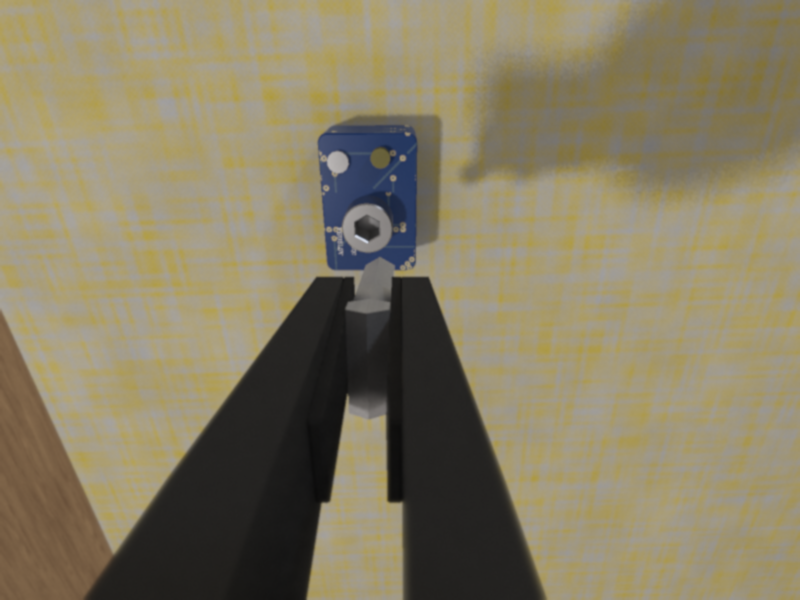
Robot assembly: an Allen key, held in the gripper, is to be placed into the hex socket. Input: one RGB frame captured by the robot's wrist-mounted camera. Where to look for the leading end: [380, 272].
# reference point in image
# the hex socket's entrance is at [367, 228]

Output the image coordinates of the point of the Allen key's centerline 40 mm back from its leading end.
[369, 326]

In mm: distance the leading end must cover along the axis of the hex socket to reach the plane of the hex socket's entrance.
36 mm

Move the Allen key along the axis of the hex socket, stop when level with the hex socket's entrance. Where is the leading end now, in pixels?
[384, 227]

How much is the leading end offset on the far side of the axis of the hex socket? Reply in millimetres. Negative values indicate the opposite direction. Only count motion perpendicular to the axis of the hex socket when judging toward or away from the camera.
-1

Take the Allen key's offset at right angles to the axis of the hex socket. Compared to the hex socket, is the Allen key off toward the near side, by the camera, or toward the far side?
Toward the near side, 1 mm.

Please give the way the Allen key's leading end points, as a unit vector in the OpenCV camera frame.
[0.01, -0.28, 0.96]

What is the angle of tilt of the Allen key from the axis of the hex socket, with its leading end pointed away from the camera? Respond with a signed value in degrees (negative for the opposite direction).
10

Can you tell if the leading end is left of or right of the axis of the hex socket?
Right

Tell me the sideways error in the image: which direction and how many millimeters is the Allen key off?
Right, 5 mm

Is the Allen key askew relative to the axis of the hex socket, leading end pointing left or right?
Right

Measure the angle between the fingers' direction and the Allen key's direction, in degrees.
10°
